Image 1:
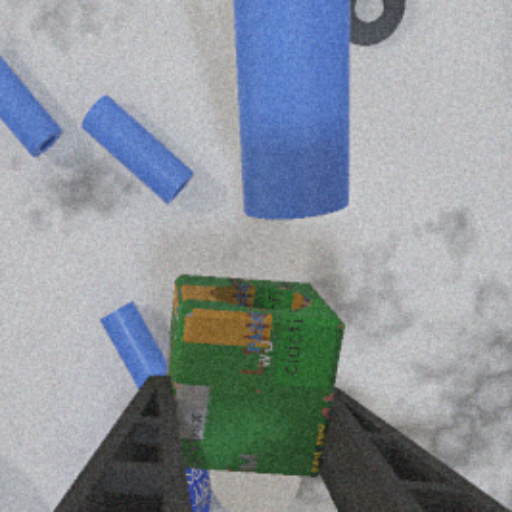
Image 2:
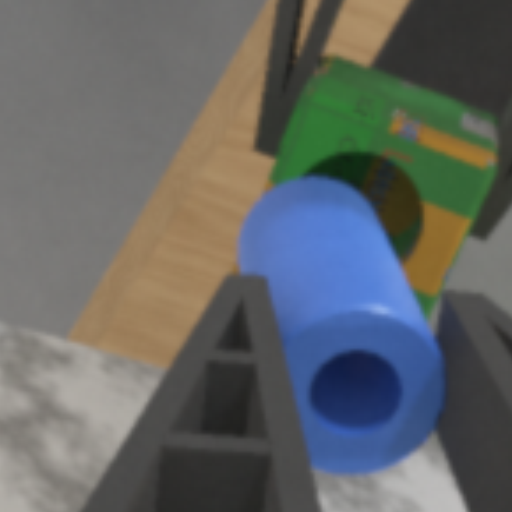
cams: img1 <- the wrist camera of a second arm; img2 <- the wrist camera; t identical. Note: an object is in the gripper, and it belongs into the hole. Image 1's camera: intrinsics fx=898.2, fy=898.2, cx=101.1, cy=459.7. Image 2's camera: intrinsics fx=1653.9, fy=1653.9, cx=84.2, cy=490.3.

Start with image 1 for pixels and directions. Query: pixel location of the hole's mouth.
[260, 297]
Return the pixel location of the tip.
[295, 206]
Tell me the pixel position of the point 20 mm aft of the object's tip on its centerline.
[293, 94]
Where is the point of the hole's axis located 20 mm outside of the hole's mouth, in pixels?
[274, 192]
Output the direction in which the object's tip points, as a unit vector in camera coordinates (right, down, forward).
[0.12, 0.88, 0.45]
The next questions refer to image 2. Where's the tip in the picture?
[309, 247]
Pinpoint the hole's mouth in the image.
[354, 218]
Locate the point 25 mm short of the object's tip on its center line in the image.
[327, 303]
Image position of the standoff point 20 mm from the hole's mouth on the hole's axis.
[342, 257]
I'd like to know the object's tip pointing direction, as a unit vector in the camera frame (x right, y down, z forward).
[0.04, -0.41, 0.91]
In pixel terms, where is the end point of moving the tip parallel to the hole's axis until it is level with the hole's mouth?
[322, 214]
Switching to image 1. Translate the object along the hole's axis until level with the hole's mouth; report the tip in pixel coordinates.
[282, 297]
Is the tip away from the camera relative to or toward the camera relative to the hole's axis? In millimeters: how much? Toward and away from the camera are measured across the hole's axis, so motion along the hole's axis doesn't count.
2 mm away
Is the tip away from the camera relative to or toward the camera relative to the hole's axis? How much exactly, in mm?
2 mm away
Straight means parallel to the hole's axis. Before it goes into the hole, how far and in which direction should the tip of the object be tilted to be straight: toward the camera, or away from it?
6° toward the camera
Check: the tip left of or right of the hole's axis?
Right
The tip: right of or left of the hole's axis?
Right
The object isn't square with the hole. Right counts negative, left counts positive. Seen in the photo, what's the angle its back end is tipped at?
10°
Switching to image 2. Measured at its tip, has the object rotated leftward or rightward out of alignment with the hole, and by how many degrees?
Leftward, 11°
